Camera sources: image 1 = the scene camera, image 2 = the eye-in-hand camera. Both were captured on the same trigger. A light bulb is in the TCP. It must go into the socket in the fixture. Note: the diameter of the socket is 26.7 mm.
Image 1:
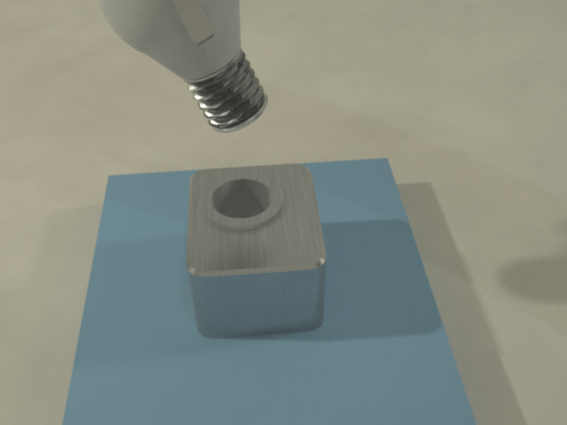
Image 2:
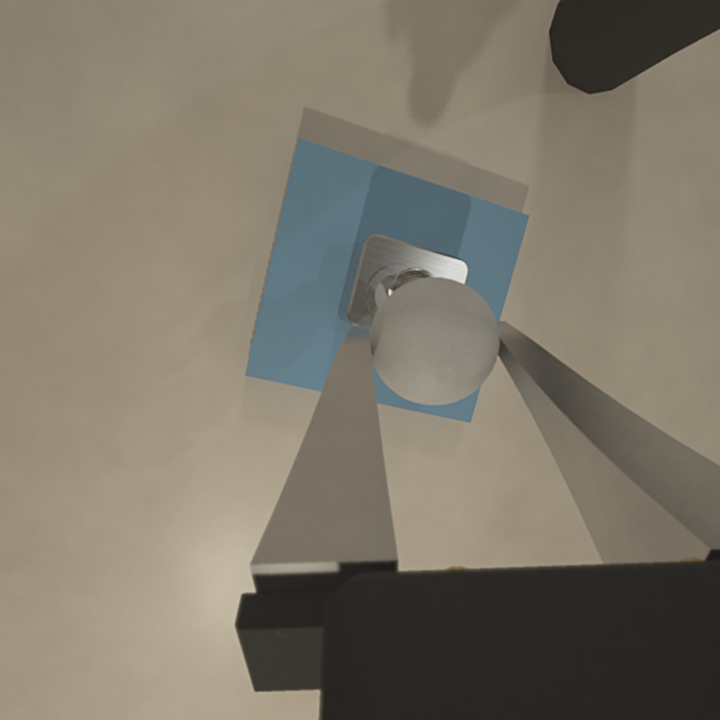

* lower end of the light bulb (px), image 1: (240, 113)
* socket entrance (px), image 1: (241, 198)
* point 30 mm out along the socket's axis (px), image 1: (237, 141)
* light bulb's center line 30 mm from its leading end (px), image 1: (204, 50)
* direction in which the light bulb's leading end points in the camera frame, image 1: [0.41, 0.70, 0.59]
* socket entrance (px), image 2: (396, 296)
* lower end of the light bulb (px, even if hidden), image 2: (413, 291)
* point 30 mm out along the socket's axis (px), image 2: (411, 296)
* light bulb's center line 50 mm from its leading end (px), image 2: (430, 334)
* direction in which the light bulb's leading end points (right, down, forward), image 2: [-0.02, -0.49, 0.87]
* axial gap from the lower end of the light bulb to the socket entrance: 41.3 mm
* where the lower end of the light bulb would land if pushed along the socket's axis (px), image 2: (392, 291)
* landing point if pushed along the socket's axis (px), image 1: (245, 192)

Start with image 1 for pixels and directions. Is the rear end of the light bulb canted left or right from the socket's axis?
left

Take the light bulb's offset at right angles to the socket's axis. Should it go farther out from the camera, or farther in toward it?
Farther in toward the camera, 3.3 mm.

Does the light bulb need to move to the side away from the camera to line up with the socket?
No

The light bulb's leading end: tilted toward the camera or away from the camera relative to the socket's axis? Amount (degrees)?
toward, 4°

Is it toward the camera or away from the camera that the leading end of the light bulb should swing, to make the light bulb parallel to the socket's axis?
away

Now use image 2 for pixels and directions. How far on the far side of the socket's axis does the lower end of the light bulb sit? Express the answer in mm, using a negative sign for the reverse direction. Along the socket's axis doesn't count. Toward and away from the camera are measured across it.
-2.7

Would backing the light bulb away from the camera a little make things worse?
No
